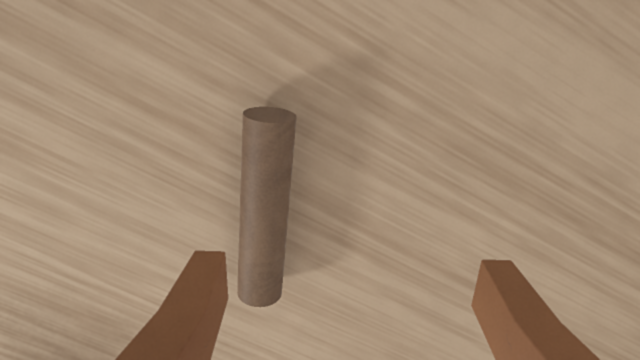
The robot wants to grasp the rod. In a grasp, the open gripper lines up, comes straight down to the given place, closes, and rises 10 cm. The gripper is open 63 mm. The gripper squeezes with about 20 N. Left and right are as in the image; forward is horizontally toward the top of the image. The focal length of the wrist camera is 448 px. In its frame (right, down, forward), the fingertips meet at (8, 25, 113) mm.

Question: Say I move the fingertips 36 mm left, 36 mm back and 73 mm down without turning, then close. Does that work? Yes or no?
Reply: No
